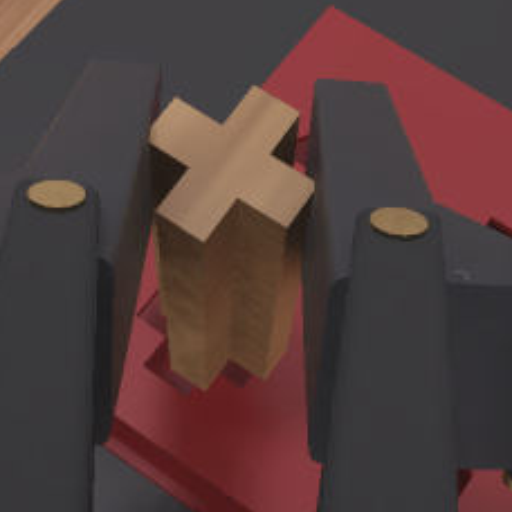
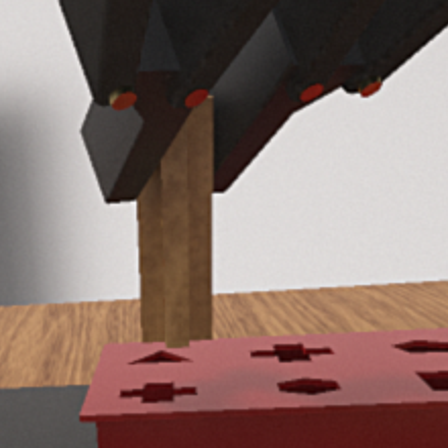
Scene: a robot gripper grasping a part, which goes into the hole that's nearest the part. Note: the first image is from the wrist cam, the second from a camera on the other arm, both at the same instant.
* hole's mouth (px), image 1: (203, 332)
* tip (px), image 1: (223, 331)
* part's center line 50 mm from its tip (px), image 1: (229, 167)
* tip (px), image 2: (176, 338)
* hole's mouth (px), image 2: (158, 392)
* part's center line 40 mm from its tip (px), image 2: (173, 156)
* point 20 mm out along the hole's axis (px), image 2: (154, 310)
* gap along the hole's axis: 13.6 mm
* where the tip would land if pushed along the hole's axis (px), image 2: (178, 394)
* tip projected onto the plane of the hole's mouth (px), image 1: (220, 365)
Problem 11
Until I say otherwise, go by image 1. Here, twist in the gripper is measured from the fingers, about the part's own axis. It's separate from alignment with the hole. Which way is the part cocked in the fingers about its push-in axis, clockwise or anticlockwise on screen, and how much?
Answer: clockwise, 30.1°
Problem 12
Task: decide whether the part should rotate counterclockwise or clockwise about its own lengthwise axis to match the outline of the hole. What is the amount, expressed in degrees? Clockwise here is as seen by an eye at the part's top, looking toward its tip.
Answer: clockwise, 1.6 degrees
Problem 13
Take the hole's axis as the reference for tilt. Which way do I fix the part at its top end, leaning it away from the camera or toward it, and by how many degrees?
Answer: Away from the camera, 2.9°
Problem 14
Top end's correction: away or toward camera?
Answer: away
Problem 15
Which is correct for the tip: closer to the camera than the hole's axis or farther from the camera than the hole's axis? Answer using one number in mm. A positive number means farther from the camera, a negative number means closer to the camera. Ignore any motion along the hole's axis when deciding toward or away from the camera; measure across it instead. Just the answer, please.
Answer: -5.0
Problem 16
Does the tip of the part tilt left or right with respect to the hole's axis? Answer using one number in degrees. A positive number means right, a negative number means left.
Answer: 1.1
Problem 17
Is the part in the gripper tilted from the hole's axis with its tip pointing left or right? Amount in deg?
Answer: right, 1.1 degrees
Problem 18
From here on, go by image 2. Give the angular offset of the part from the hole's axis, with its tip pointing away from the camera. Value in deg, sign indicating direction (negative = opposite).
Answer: 3.0
